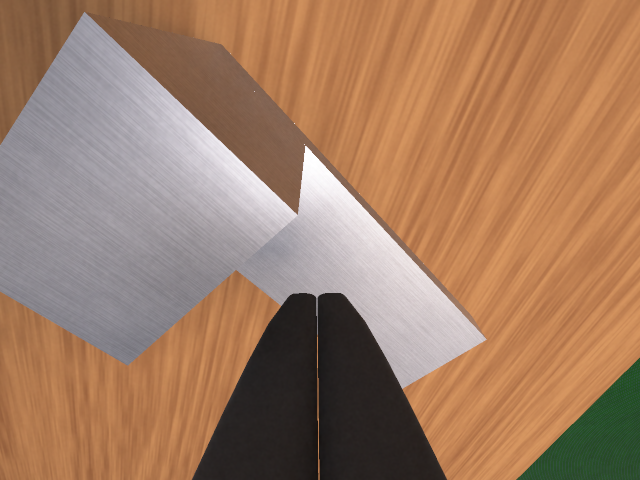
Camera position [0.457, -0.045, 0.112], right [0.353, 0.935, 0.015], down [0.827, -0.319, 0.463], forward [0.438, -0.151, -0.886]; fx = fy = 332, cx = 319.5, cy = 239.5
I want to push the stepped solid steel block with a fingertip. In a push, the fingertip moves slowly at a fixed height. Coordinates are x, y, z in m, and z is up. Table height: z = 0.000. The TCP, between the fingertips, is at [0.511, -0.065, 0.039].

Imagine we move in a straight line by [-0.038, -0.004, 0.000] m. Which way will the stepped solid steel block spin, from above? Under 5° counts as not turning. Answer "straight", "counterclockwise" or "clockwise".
straight
